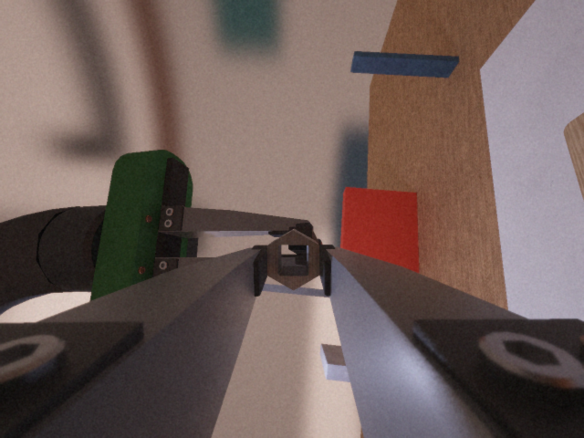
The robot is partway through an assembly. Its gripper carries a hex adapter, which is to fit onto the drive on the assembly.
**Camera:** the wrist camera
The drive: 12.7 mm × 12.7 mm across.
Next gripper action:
Tilt the hex adapter's tail end 8° left and 12° up in the image, pivoting on its leading end. Move the hex adapter 2.7 mm right and 8.2 mm up in the image. Then push it straight on.

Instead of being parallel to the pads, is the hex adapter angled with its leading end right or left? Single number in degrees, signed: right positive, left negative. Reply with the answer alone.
0
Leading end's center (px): (294, 253)
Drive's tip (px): (300, 238)
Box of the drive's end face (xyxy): [288, 226, 312, 250]
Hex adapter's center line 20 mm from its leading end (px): (293, 259)
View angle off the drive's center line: 11°
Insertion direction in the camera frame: [0.15, 0.21, 0.97]
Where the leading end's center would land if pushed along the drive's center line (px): (295, 253)
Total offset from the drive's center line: 8.6 mm
